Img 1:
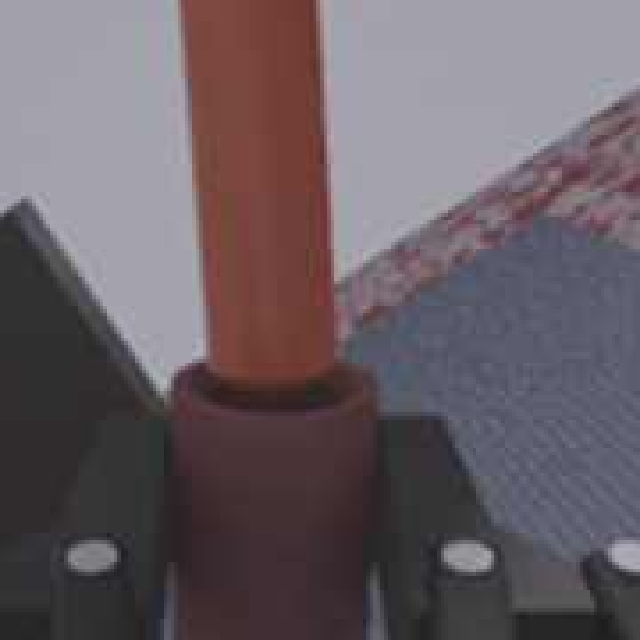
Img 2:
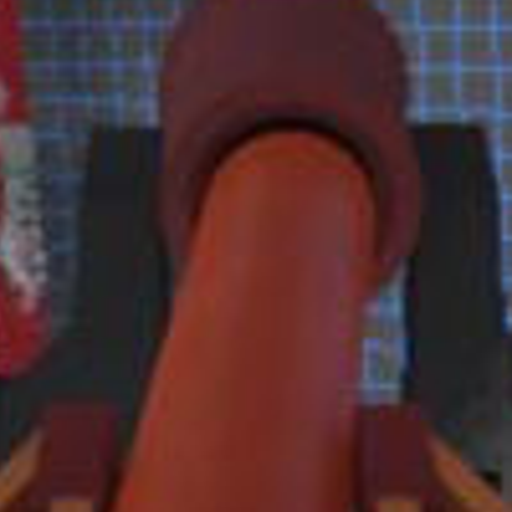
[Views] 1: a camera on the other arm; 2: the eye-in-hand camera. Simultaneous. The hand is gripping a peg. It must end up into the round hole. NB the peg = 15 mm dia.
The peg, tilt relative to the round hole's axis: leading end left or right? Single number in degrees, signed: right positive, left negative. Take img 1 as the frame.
4

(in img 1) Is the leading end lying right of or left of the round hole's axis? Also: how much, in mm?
0 mm
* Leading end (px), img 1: [274, 375]
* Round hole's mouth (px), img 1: [274, 383]
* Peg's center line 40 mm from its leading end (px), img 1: [250, 20]
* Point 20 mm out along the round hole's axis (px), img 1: [276, 212]
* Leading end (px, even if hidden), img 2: [291, 206]
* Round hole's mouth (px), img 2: [291, 203]
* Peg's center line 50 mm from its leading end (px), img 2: [253, 413]
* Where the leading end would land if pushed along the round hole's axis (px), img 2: [291, 203]
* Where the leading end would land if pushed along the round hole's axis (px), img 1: [274, 383]

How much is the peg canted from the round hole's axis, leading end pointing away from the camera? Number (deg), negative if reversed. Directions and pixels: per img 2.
0

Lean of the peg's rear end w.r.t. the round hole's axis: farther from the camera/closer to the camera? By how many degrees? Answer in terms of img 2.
0 degrees
